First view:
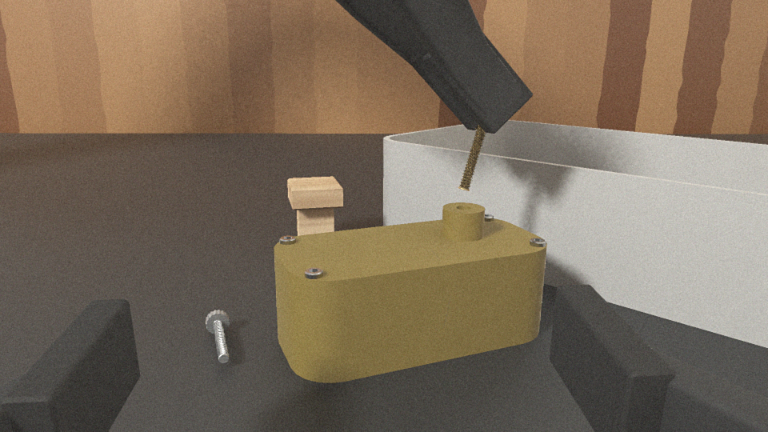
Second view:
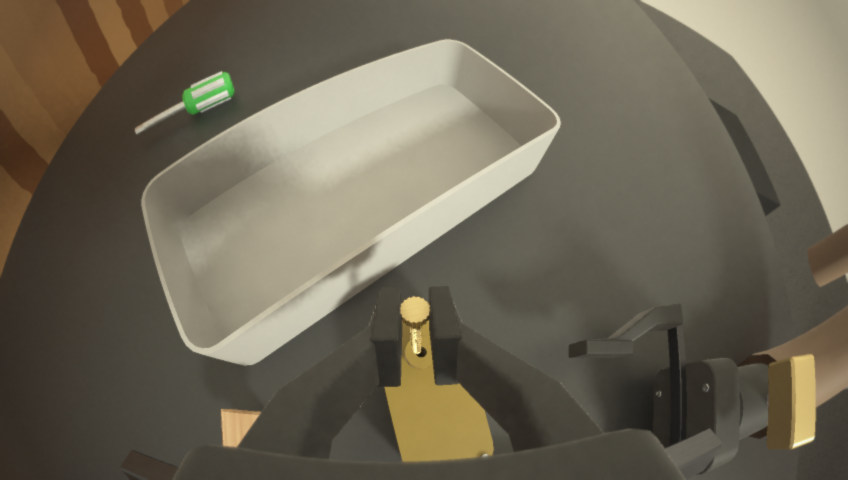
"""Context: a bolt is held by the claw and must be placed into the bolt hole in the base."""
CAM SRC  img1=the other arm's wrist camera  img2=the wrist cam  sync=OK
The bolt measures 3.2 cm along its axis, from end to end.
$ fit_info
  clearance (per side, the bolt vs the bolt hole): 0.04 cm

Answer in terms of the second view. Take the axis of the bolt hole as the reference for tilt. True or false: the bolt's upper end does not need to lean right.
false
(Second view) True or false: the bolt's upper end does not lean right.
true
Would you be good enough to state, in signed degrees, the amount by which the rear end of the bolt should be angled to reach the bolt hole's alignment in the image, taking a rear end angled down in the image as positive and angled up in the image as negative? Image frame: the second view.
+16°
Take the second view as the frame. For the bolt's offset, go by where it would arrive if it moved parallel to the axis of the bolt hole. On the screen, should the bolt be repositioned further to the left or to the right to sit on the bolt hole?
It should be repositioned further to the right.
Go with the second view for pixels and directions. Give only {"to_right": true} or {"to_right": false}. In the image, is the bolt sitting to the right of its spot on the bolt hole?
{"to_right": false}
